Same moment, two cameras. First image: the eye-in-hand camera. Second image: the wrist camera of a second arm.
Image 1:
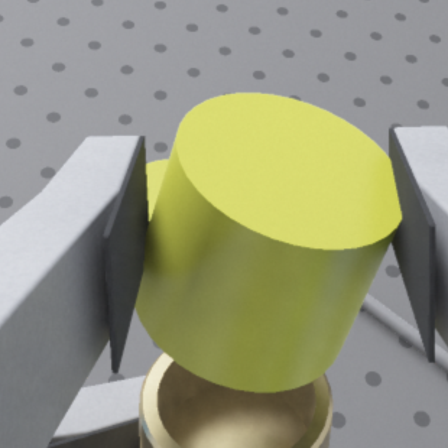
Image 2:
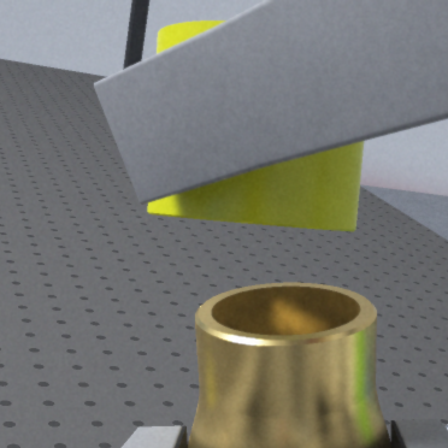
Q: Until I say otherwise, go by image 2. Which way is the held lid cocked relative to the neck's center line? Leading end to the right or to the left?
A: left
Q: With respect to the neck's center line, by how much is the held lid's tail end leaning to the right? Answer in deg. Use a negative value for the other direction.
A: 6.4
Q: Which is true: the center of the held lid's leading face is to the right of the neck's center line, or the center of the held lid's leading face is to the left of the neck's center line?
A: left
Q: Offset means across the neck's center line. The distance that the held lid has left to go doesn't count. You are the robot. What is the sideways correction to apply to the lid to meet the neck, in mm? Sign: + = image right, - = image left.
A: +4.7 mm
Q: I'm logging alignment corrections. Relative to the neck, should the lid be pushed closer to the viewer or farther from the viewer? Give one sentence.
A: It should be pushed closer to the viewer.
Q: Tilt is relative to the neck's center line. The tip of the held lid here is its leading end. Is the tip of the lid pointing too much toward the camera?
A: Yes
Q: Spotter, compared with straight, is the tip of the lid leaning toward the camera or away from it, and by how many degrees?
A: Toward the camera, 12.8°
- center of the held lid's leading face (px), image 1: [239, 303]
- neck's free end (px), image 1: [236, 395]
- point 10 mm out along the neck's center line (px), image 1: [238, 346]
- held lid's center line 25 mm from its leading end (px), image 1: [291, 167]
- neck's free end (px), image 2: [285, 308]
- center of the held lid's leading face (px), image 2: [252, 222]
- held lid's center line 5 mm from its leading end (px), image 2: [254, 189]
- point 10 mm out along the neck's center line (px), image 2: [284, 245]
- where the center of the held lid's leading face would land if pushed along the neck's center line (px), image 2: [255, 304]
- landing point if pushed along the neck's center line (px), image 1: [237, 366]
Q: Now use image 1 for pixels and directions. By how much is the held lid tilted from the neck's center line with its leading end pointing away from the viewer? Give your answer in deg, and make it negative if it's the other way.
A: -0.9
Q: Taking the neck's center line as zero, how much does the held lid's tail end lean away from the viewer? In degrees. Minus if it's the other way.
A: 0.9
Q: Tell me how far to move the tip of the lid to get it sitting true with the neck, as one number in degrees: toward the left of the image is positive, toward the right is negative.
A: -14.3°
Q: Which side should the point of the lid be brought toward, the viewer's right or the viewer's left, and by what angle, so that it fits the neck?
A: The viewer's right, 14.3°
